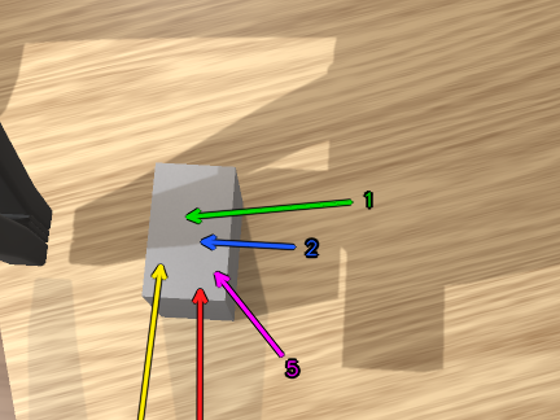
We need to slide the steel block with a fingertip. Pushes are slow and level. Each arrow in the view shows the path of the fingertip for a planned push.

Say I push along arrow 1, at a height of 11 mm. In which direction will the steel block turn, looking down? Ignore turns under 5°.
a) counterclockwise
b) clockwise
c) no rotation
a

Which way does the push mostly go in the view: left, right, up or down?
left

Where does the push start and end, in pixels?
From [350, 202] to [188, 216]
